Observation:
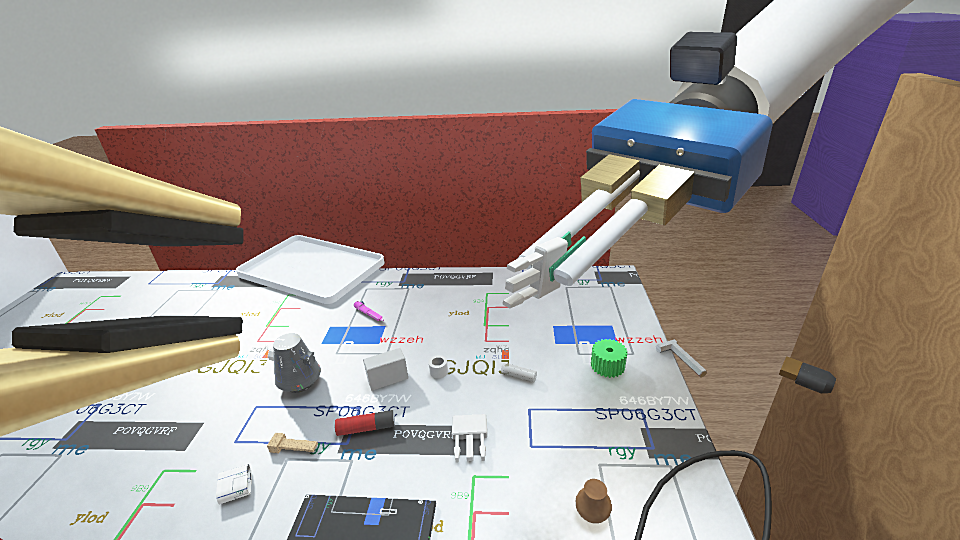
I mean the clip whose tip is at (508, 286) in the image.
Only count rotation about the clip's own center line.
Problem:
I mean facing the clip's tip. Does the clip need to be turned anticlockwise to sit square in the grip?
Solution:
yes
